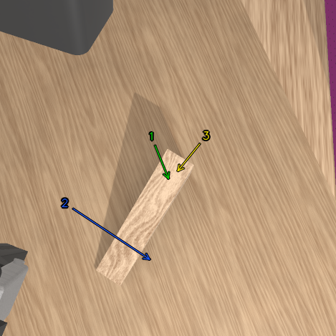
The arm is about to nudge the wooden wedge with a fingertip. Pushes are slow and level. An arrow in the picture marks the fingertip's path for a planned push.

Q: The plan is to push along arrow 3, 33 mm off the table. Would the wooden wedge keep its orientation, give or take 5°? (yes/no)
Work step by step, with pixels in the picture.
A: The push goes from (199, 143) to (177, 170).
In the picture, it goes mostly down.
The center of mass is at (154, 203).
The push's line passes through the center of mass.
Pushing down, through the center of mass, slides it with almost no turn.
Answer: yes
